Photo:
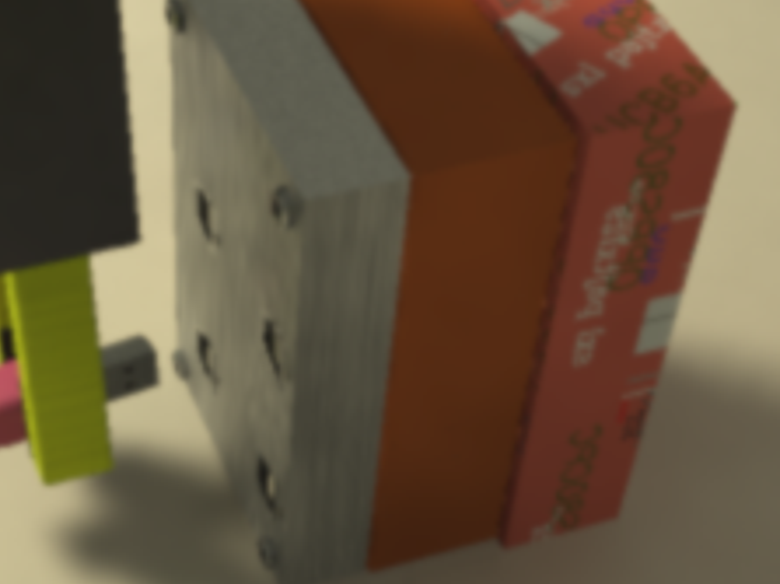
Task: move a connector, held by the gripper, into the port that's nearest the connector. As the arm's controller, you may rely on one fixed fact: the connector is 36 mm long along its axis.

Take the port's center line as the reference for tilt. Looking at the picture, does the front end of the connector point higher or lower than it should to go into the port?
higher
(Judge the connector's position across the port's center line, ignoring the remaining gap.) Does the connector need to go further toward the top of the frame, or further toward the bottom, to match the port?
Further toward the bottom
